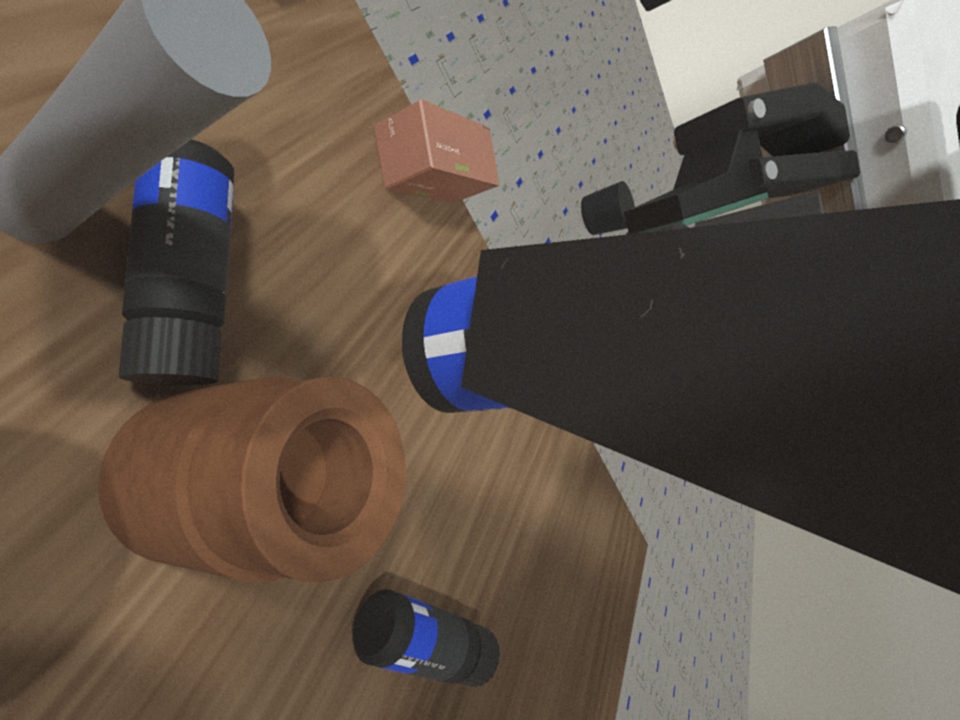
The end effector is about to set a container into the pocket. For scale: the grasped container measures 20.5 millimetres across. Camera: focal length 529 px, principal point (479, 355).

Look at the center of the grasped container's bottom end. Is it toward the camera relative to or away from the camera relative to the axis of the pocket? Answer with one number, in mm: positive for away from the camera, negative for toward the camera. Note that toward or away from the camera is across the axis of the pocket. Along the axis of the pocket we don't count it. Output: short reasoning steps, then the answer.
Leading end at (437, 351), pocket at (337, 475)
Gap along the axis ≈ 25.7 mm
Pushed straight in, it lands at (336, 369)
Its miss has a component of 5.7 px away from the camera
Scale that way ≈ 4.24 px/mm
Offset = 5.7 / 4.24 = 1.3 mm
Final answer: 1.3
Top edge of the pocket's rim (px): (333, 418)
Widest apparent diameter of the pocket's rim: 118 px
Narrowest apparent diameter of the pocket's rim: 92 px
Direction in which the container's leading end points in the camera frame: [-0.80, 0.13, 0.58]
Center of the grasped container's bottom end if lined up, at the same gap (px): (441, 476)
